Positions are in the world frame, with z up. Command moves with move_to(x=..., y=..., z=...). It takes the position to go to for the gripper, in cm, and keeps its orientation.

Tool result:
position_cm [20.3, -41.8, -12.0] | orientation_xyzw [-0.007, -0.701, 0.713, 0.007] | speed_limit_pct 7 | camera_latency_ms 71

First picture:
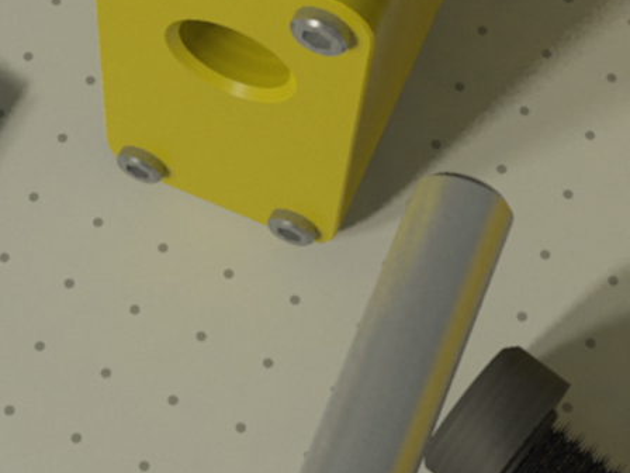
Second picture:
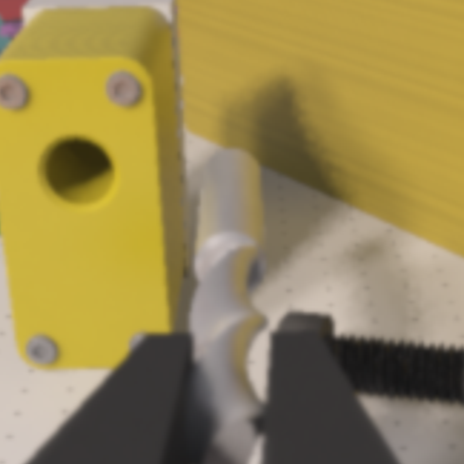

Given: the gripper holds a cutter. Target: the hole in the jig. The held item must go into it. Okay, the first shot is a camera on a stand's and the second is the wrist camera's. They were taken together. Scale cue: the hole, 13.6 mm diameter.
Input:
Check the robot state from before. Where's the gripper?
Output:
[20.3, -41.8, -12.0]
